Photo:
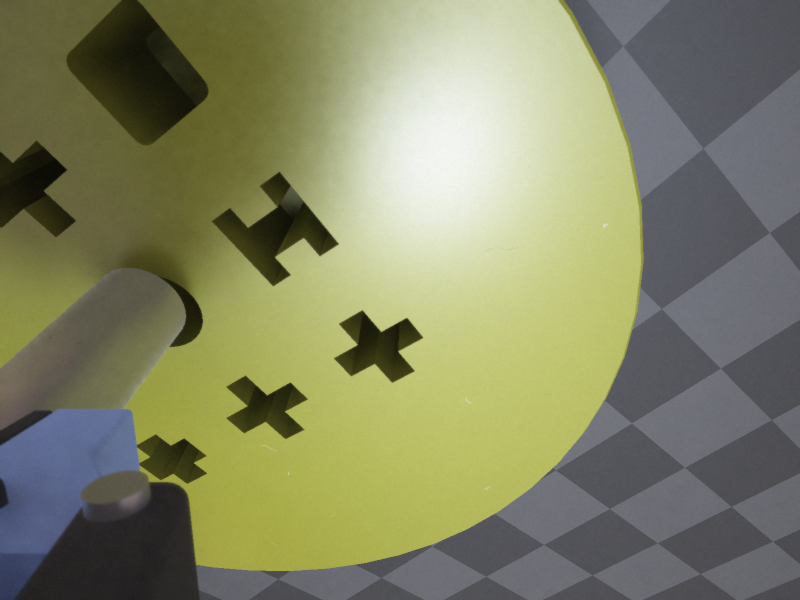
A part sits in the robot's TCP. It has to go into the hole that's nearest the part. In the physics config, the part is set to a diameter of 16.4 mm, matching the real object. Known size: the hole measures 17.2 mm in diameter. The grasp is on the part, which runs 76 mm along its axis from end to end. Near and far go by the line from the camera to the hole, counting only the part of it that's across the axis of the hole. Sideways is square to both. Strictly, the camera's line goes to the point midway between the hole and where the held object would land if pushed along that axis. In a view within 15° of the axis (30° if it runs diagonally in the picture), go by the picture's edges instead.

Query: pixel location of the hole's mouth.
(159, 312)
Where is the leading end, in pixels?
(144, 304)
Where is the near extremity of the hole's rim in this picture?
(181, 286)
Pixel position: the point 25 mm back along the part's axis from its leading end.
(61, 394)
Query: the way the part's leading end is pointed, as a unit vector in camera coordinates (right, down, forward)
[0.05, -0.54, 0.84]
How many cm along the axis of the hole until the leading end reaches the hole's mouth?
0.35 cm
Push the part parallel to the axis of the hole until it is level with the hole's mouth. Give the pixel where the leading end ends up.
(152, 294)
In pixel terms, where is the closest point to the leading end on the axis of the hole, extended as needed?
(151, 322)
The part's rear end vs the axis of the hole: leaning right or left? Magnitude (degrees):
Left, 1 degree
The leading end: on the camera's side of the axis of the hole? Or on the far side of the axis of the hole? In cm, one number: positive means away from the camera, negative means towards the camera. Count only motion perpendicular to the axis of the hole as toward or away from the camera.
-0.29
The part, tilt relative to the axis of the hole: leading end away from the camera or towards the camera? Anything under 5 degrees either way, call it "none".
none
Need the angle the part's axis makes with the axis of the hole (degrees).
2 degrees
